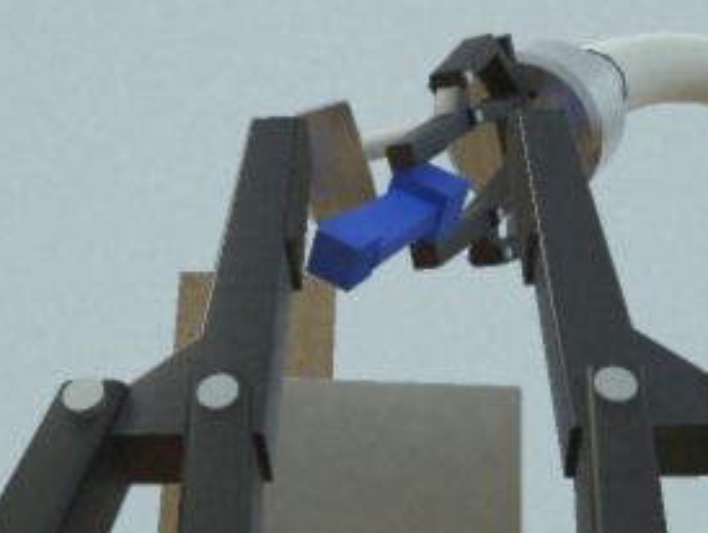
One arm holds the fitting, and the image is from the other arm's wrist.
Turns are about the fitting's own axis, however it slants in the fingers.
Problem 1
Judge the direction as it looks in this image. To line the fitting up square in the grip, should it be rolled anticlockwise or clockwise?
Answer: Anticlockwise
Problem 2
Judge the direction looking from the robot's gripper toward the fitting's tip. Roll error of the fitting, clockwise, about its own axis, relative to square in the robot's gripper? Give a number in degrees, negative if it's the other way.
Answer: -32
